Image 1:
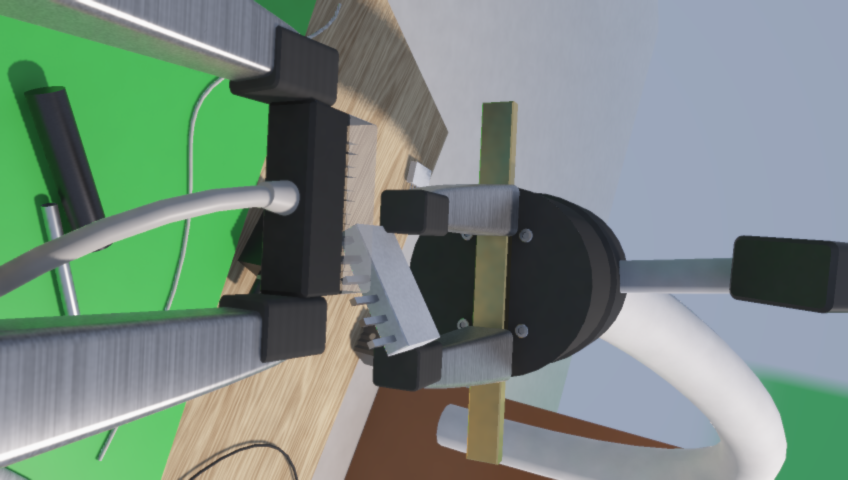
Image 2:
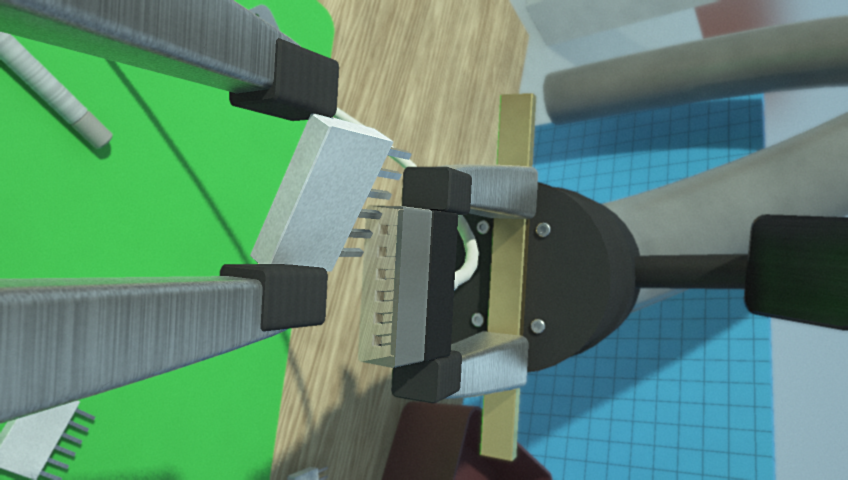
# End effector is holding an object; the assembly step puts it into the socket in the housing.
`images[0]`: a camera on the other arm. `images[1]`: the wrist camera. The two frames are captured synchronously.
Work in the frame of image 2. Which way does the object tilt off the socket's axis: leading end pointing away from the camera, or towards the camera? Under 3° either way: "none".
none
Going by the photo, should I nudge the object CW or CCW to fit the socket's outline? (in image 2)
Nudge it 29° CCW.
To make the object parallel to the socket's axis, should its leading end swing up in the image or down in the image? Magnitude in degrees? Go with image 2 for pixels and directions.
0°
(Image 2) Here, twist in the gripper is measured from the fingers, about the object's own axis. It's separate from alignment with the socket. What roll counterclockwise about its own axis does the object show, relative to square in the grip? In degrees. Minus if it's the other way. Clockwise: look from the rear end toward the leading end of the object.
-29
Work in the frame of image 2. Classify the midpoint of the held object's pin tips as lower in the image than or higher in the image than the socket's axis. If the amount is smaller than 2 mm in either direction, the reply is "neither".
Higher
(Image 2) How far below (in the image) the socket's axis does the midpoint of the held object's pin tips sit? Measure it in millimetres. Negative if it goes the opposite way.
-18.2
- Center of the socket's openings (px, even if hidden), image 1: (352, 208)
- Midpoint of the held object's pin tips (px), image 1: (348, 291)
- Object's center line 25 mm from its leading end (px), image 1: (399, 286)
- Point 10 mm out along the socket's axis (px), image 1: (374, 211)
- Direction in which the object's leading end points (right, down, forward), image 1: [-0.41, -0.02, -0.91]
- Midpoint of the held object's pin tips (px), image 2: (383, 205)
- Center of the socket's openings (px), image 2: (380, 285)
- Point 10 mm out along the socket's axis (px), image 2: (350, 286)
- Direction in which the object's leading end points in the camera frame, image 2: [0.57, 0.02, 0.82]
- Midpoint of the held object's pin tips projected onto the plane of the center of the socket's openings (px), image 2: (384, 205)
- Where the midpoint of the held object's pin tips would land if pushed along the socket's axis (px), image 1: (348, 291)
